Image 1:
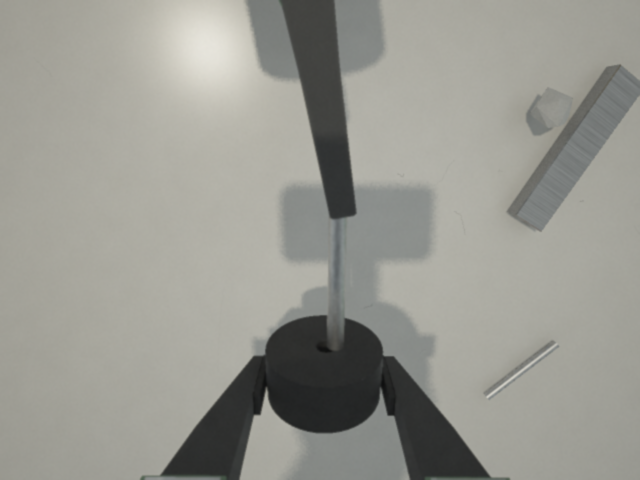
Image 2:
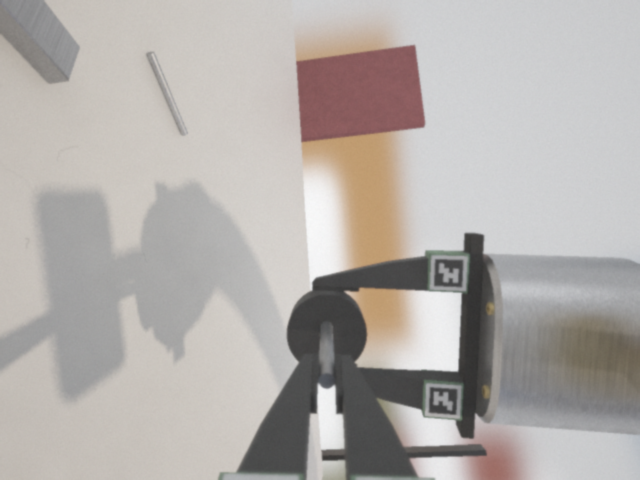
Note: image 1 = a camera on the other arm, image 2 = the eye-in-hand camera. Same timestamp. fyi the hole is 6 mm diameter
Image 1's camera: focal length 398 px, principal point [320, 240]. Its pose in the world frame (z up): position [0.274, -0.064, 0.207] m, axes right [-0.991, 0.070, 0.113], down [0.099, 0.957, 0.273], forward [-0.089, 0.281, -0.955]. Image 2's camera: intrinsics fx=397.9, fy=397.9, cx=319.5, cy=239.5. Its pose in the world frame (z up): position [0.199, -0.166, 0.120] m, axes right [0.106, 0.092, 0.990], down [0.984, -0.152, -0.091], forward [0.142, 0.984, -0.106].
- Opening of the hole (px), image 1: [325, 345]
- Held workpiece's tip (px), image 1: [335, 345]
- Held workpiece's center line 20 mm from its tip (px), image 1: [336, 287]
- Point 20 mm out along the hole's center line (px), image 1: [326, 287]
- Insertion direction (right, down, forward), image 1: [0.00, 0.93, 0.36]
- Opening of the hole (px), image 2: [326, 333]
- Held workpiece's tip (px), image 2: [326, 326]
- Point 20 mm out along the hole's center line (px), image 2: [326, 349]
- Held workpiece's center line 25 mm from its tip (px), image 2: [326, 346]
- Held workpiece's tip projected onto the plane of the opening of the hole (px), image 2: [326, 326]
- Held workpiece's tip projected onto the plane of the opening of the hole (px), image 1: [335, 346]
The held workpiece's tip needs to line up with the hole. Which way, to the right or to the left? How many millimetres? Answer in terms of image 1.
Left, 2.9 mm
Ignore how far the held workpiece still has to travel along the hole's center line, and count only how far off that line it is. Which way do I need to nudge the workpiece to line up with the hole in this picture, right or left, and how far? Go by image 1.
Left, 2.9 mm
